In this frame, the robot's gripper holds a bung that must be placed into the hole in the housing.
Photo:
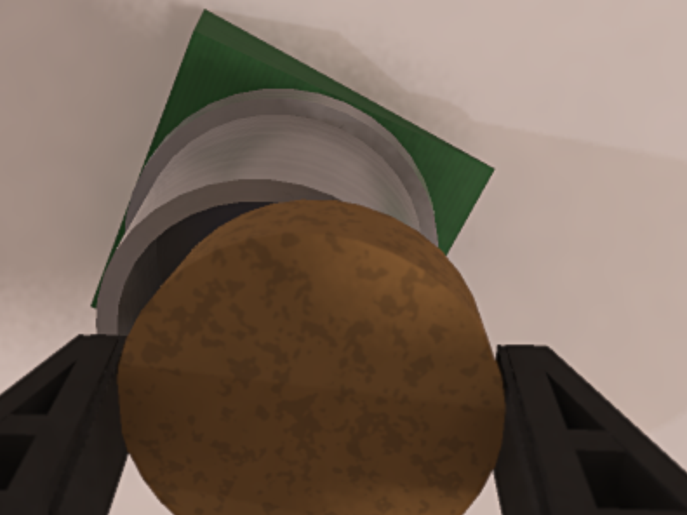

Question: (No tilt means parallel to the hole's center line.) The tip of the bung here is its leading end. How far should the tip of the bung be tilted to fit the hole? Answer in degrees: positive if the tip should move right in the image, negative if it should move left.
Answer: -2°

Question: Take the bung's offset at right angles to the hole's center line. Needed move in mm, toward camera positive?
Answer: -5 mm

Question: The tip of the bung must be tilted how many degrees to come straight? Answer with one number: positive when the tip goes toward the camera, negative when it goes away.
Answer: +2°

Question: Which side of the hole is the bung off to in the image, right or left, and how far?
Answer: Right, 6 mm

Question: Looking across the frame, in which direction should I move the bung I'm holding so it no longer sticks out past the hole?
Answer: To the left.

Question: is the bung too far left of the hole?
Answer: no
